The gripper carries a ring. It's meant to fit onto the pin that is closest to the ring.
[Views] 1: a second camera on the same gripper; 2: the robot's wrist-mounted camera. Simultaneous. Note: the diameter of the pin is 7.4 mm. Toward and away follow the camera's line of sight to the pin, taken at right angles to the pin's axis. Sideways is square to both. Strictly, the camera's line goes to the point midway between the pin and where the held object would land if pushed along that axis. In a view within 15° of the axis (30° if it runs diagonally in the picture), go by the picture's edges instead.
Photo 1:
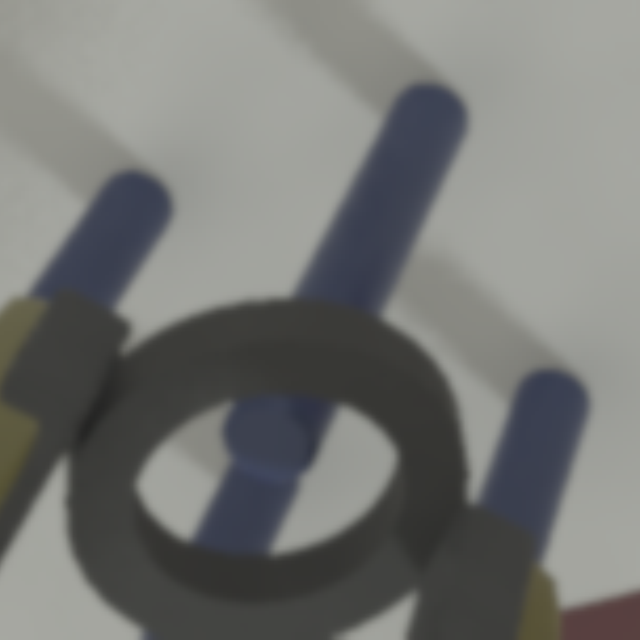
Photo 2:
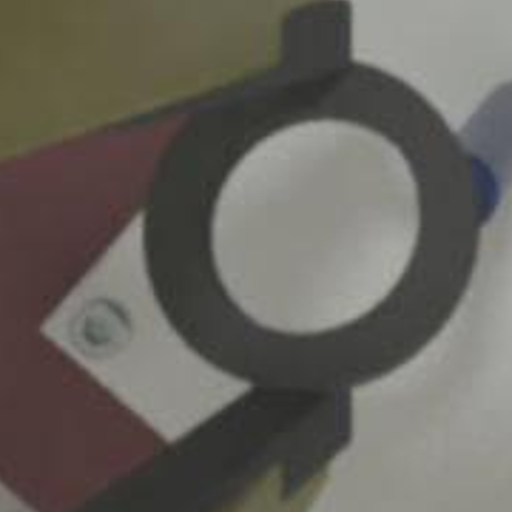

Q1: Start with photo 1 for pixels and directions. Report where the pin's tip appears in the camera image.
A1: [267, 444]

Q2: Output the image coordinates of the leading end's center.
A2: [266, 452]

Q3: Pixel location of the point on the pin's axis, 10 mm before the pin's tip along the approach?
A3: [226, 527]

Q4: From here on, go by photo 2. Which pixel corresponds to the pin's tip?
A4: [456, 195]

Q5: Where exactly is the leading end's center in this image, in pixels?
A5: [320, 227]

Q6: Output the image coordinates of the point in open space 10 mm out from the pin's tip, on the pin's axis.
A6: [440, 217]

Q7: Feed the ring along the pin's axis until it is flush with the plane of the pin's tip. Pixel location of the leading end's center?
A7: [351, 196]

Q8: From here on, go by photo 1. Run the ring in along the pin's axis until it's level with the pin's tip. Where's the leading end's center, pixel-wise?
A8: [319, 346]

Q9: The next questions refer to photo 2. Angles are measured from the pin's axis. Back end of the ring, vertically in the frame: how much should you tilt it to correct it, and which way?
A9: 21°, down

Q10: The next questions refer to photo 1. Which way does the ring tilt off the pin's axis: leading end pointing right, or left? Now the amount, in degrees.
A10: 21° left

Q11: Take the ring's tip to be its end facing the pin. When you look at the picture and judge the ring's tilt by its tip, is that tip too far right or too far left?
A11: The tip is too far left.
